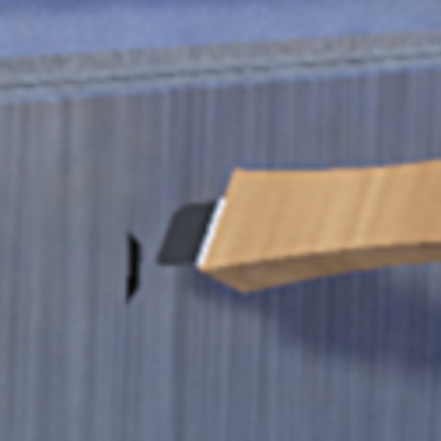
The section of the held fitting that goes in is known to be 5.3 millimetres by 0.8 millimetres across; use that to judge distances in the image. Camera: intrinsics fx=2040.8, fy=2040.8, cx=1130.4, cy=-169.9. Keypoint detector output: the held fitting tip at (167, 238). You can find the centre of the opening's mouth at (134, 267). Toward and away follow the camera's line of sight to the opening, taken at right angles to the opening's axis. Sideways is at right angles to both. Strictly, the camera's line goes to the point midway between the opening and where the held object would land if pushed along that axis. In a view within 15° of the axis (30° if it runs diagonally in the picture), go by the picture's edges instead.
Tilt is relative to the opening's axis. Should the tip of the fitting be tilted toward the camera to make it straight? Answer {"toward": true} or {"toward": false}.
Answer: {"toward": false}
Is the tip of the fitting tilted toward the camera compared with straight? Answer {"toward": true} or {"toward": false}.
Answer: {"toward": true}
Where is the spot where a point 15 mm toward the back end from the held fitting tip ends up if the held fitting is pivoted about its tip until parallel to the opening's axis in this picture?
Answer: (263, 269)
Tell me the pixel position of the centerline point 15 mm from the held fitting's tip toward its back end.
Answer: (311, 224)
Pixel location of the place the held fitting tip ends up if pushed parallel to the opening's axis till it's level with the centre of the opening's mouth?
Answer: (146, 231)
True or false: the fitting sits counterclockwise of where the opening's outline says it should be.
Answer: False.
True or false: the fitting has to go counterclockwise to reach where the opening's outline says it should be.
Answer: True.
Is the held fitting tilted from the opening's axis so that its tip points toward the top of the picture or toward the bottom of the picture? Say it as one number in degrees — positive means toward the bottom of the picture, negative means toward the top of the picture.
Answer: 16
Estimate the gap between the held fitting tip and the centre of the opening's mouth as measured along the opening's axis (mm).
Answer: 4
